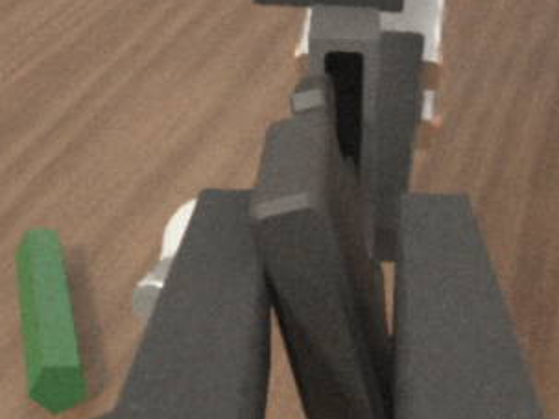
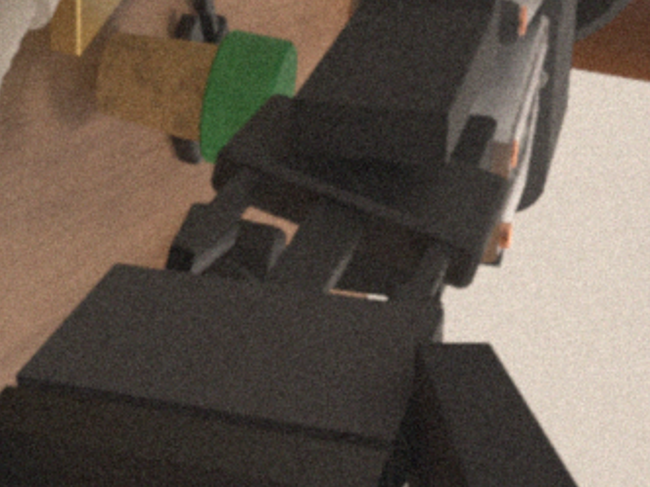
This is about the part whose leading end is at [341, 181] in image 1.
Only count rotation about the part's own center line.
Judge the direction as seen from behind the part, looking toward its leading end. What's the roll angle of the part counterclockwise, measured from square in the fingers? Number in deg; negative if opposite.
15.7
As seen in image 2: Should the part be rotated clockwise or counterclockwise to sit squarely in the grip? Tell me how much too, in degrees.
15.7 degrees counterclockwise
